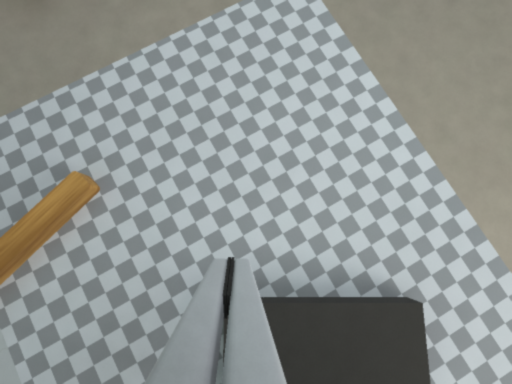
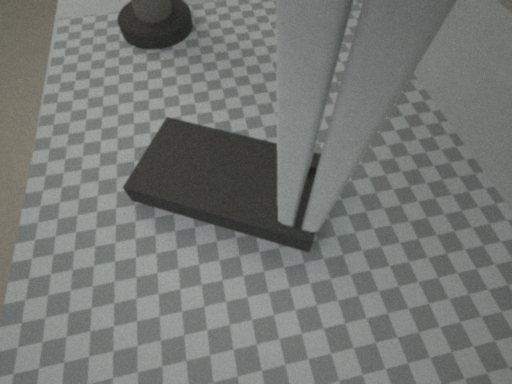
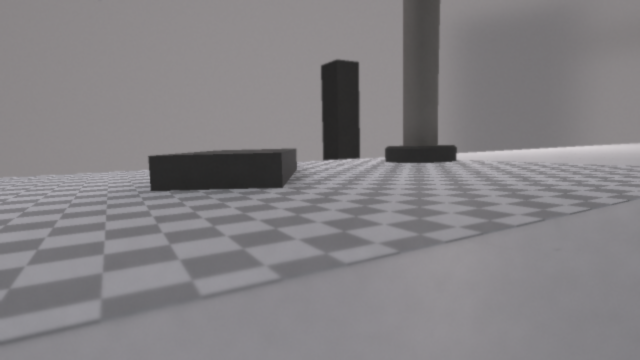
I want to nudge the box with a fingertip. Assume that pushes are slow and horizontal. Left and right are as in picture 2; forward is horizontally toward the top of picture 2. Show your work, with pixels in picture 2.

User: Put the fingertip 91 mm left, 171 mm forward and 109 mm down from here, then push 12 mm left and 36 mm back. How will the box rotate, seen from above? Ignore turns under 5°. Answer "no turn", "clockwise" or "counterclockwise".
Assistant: Center of mass: [231, 179]
Path: [181, 111] to [163, 140]
Looking along the push, its line passes 73 mm right of the center of mass.
Pushing on the right turns it counterclockwise.
Answer: counterclockwise
